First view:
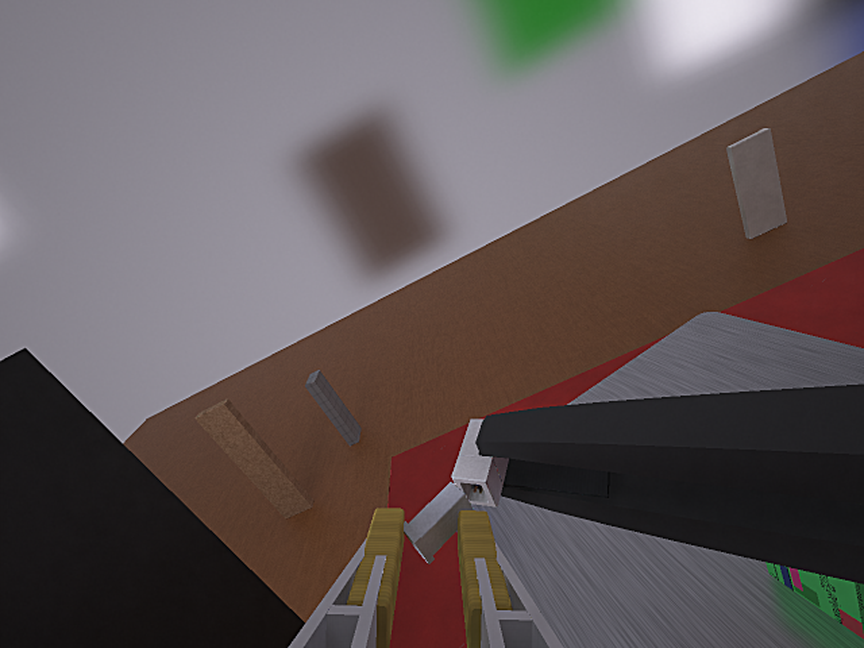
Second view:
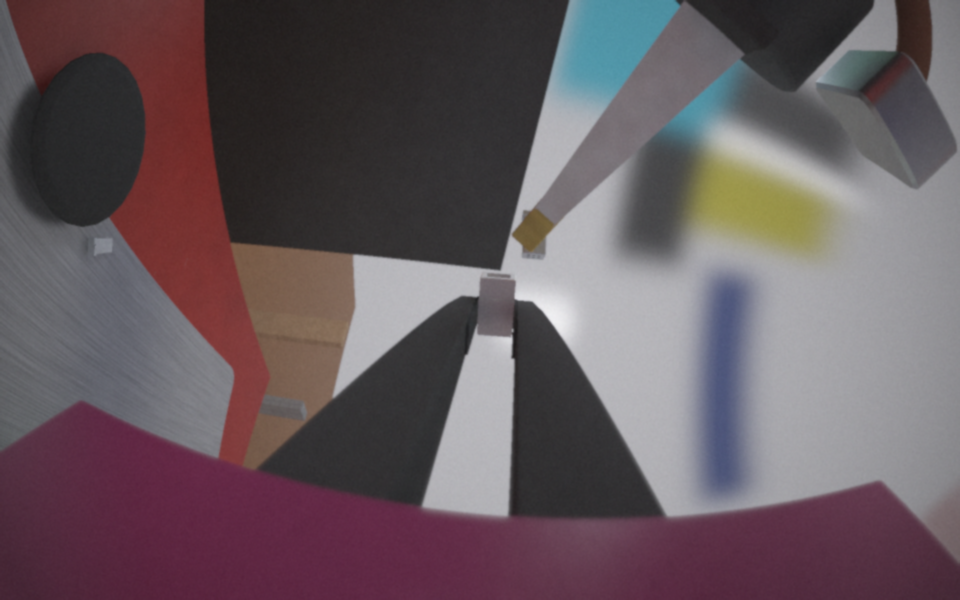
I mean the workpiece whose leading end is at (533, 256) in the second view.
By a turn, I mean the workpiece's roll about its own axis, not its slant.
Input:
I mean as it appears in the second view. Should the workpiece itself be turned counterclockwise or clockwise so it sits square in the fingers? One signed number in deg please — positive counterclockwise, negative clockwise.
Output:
32
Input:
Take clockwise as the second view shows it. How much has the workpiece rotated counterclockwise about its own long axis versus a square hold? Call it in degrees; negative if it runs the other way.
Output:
-32
